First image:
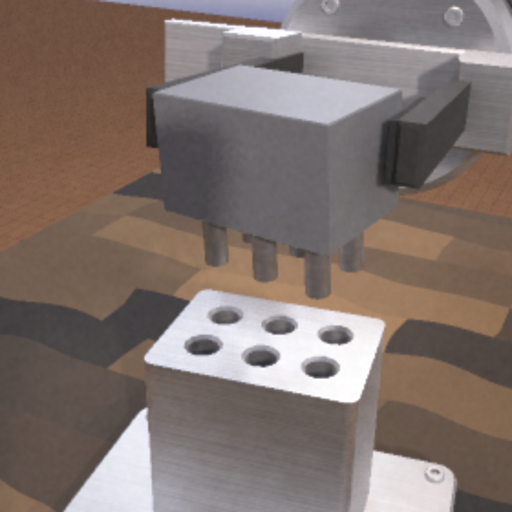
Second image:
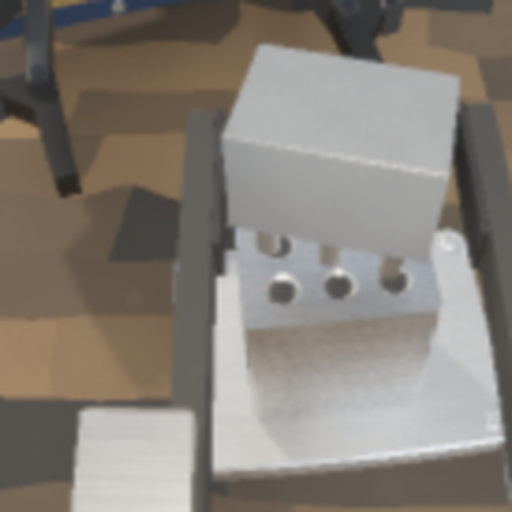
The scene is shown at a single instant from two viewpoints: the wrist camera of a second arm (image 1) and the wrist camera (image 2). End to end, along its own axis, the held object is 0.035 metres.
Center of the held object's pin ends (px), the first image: (283, 264)
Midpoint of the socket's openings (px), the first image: (270, 339)
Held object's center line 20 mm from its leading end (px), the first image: (280, 169)
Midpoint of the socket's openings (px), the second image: (335, 261)
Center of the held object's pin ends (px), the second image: (334, 234)
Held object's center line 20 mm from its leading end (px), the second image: (341, 165)
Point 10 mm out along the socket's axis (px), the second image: (336, 234)
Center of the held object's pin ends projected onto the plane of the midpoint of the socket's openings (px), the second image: (332, 277)
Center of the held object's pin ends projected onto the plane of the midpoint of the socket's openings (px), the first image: (281, 330)
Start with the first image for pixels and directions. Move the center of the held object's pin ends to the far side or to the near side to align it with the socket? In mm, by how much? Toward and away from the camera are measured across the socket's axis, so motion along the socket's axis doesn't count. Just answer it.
3.6 mm to the near side
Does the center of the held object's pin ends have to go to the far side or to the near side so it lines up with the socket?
Near side
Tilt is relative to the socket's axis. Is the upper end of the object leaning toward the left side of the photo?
Yes
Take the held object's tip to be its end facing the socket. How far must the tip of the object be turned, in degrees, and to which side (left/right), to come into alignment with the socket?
3.1 degrees, left
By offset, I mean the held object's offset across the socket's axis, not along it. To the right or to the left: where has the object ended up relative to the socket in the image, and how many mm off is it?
To the right, 2.2 mm
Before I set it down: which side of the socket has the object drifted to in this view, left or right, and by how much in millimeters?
Right, 2.2 millimeters
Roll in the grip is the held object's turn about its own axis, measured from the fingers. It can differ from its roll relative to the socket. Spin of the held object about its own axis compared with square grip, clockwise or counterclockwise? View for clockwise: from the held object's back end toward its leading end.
Clockwise
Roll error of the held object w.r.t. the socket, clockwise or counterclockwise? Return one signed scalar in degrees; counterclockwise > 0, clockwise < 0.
-18.0
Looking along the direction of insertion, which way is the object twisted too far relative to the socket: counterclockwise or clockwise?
clockwise
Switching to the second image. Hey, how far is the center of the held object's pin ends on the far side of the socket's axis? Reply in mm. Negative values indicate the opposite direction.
-4.2
